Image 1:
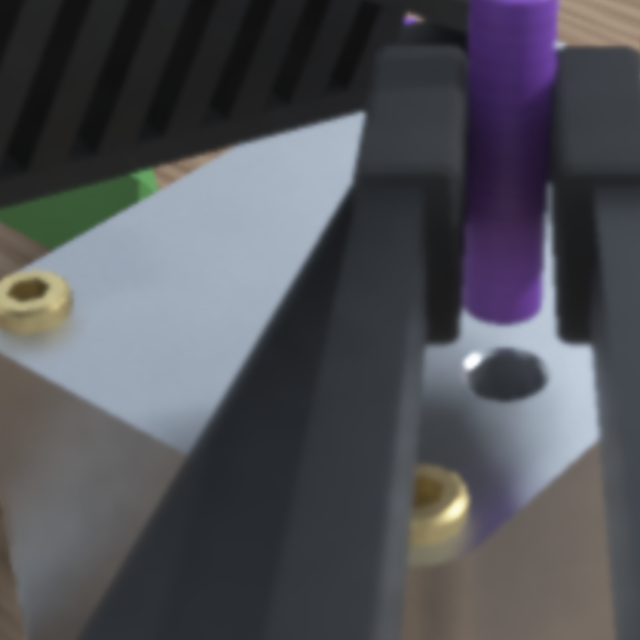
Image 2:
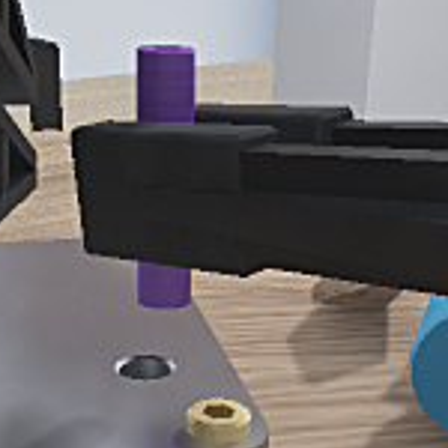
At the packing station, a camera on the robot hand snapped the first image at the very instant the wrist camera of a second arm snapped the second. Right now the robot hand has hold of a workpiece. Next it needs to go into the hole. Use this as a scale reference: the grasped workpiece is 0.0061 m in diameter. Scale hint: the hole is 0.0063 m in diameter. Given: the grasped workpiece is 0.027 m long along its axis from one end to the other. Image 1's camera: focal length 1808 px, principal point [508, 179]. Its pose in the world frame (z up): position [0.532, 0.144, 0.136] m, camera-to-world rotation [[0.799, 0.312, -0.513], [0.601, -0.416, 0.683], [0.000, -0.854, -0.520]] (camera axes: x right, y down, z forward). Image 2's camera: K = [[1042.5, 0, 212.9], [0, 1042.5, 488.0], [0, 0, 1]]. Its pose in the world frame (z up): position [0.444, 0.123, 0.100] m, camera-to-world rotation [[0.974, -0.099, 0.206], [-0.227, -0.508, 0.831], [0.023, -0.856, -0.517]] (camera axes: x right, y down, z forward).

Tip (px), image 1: [502, 302]
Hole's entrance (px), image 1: [505, 374]
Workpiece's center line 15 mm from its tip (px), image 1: [509, 129]
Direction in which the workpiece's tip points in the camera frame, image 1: [-0.03, 0.86, 0.50]
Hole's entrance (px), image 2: [145, 367]
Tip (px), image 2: [164, 300]
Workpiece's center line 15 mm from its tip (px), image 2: [164, 165]
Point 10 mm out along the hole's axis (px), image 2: [144, 287]
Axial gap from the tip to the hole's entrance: 9 mm
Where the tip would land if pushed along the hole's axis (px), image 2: [164, 375]
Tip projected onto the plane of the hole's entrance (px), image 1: [502, 399]

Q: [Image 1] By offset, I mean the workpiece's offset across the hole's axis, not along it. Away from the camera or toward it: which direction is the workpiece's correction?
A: Away from the camera.

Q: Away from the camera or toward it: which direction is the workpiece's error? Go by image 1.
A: Toward the camera.

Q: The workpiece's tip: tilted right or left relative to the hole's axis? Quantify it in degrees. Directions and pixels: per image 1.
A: 2.0° left

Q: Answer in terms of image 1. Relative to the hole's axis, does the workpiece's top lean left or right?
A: Right
